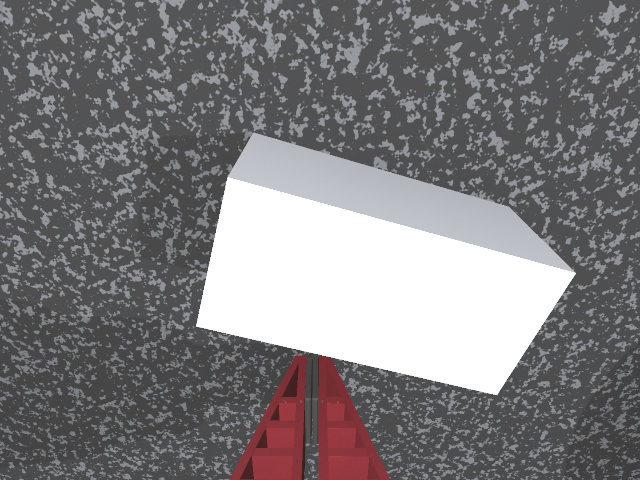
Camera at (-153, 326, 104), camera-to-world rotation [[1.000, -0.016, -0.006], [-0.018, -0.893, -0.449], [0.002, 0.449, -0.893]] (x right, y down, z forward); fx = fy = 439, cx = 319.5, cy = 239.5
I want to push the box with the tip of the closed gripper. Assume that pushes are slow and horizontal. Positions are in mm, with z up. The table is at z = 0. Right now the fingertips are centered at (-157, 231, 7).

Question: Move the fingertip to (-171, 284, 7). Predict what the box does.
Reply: It slides, and turns clockwise by about 35° (seen from above).

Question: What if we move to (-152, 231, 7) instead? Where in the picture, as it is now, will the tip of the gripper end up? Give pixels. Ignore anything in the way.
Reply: (329, 377)
